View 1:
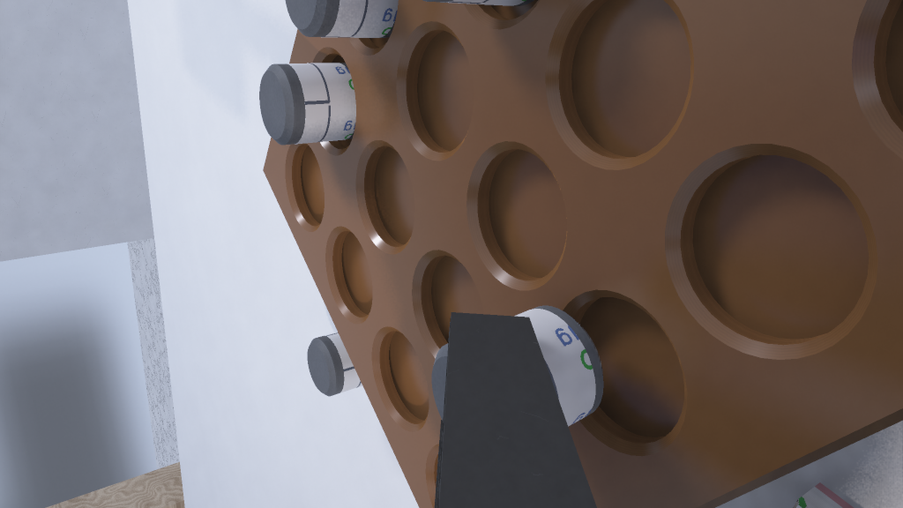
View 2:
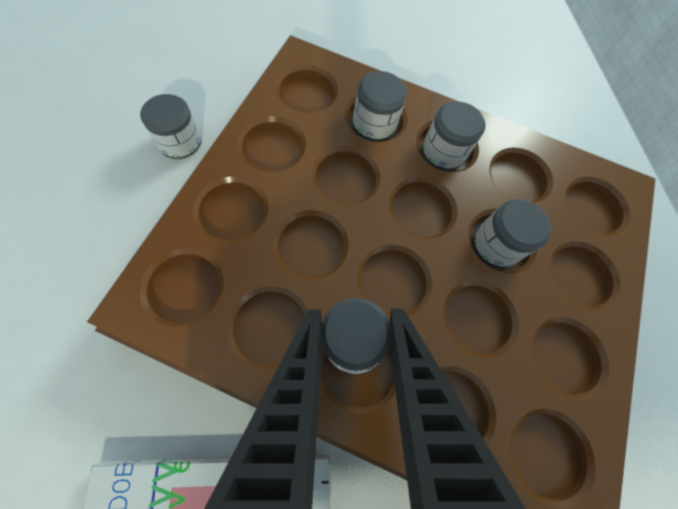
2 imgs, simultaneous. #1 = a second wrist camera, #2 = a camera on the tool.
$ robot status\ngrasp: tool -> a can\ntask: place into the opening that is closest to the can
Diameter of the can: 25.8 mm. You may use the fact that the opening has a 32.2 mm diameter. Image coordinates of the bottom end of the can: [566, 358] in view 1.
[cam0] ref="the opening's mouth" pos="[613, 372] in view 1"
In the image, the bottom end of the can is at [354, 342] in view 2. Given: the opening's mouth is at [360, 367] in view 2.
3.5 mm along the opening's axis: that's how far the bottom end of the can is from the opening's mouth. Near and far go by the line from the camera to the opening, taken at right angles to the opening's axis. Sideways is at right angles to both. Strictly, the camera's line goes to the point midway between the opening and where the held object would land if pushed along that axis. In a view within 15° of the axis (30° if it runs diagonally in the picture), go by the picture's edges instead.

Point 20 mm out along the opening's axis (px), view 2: [367, 364]
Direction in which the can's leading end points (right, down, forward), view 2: [0.03, 0.36, 0.93]
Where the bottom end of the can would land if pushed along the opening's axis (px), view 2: [354, 343]
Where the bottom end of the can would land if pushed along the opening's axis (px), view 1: [577, 353]

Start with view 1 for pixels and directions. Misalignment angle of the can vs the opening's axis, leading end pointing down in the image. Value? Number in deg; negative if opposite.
-4

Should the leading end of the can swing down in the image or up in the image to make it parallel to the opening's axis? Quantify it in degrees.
4° down

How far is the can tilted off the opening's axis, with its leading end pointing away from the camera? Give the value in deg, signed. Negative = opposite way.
-5

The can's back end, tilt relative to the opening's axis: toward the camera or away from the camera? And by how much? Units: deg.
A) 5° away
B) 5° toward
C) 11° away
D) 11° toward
A

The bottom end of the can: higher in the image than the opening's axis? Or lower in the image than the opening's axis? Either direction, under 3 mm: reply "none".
Higher

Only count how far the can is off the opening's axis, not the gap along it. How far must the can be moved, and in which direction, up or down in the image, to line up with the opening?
6.6 mm down

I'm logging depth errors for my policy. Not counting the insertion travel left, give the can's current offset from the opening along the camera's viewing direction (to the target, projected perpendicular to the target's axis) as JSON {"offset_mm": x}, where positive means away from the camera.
{"offset_mm": 8.0}
